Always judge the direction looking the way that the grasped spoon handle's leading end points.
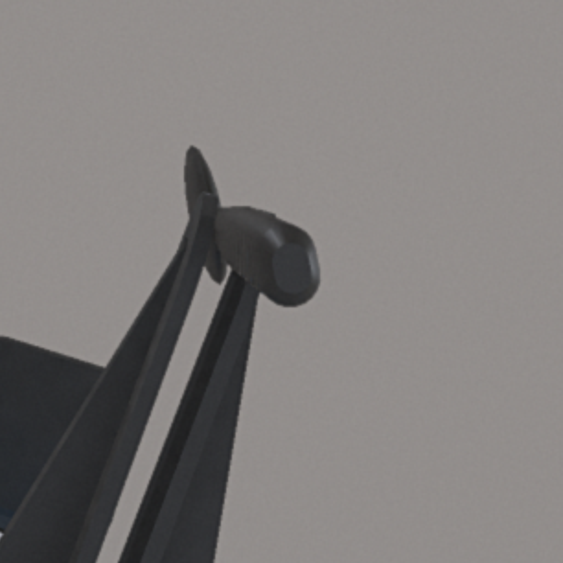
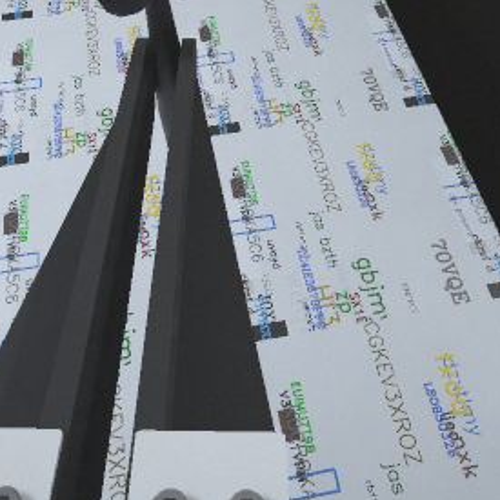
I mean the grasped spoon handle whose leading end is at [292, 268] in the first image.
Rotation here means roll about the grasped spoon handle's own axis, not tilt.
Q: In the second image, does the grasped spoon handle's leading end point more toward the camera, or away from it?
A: Away
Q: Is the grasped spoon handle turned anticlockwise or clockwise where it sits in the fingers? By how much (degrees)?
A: 28° clockwise
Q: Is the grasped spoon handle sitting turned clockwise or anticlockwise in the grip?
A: Clockwise
